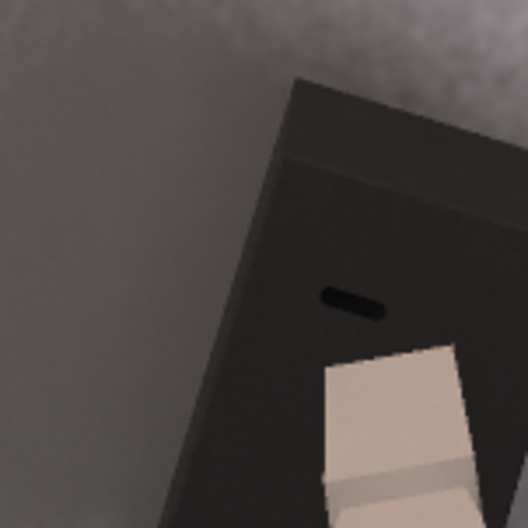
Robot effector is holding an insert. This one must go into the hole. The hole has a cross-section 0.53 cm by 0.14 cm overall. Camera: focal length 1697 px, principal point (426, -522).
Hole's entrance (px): (353, 303)
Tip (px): (392, 359)
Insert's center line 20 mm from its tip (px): (403, 480)
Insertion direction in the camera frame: [-0.03, 0.11, 0.99]
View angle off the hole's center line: 19.8°
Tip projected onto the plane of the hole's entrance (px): (390, 296)

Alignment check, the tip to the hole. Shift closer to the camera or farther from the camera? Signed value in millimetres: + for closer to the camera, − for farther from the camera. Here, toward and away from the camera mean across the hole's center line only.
0

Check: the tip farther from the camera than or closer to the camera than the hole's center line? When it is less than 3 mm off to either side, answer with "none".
none

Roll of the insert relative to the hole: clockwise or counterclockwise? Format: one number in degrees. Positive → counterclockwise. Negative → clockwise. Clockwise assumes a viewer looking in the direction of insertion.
25.6

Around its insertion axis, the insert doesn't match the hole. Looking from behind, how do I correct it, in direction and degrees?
Clockwise by 25.6°

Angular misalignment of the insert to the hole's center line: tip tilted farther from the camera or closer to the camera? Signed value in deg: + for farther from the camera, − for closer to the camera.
3.0

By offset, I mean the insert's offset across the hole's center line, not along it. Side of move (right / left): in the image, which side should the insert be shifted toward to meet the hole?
Left

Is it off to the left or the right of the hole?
right
